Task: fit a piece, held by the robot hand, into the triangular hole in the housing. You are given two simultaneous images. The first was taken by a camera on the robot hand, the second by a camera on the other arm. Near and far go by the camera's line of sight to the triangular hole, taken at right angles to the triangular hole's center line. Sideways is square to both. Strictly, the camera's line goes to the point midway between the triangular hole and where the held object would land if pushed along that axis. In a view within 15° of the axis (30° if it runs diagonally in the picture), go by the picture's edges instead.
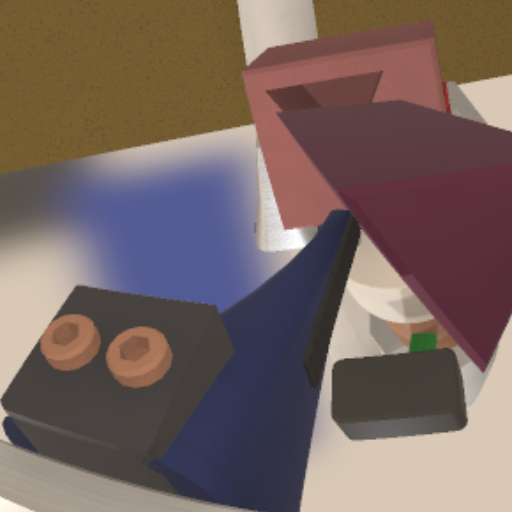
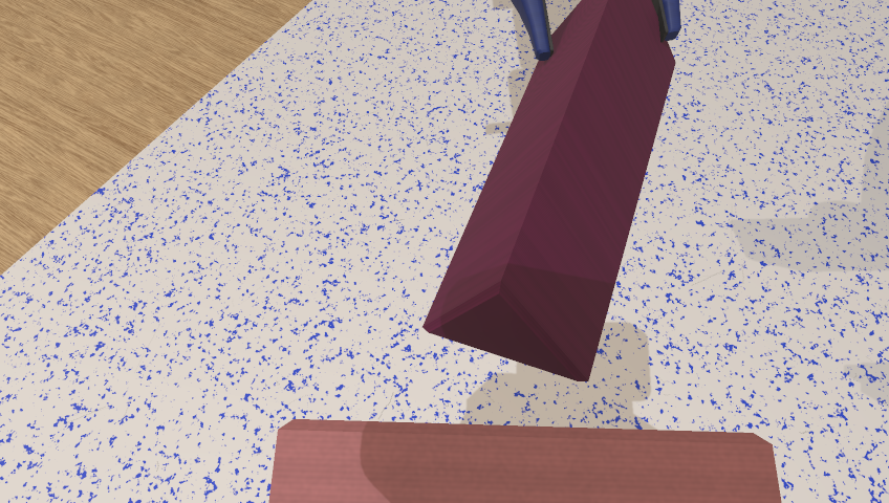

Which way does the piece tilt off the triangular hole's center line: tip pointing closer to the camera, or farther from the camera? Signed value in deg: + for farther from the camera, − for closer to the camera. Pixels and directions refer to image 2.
-10

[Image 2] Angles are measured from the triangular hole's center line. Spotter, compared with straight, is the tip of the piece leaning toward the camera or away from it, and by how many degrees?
Toward the camera, 10°

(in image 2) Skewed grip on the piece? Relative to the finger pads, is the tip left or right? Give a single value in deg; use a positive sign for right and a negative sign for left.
-26

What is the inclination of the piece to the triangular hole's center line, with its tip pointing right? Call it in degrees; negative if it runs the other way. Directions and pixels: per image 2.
-19

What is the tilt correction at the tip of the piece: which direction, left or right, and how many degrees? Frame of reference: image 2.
Right, 19°

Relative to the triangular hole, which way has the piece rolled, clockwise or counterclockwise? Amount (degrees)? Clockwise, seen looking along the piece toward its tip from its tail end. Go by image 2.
8° clockwise

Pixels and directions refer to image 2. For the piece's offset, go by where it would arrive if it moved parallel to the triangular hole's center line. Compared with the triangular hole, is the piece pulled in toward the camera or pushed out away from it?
Pulled in

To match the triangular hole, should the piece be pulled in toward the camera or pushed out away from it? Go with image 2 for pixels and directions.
Pushed out

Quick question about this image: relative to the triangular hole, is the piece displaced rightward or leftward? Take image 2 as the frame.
It's displaced rightward.
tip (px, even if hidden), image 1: [341, 142]
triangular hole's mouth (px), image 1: [330, 114]
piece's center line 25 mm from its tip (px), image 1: [360, 157]
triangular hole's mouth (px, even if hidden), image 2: [469, 441]
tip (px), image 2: [499, 338]
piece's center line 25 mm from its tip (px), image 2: [538, 232]
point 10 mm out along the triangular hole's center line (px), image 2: [470, 385]
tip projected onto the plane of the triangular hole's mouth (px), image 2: [500, 441]
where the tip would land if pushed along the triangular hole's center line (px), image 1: [348, 120]
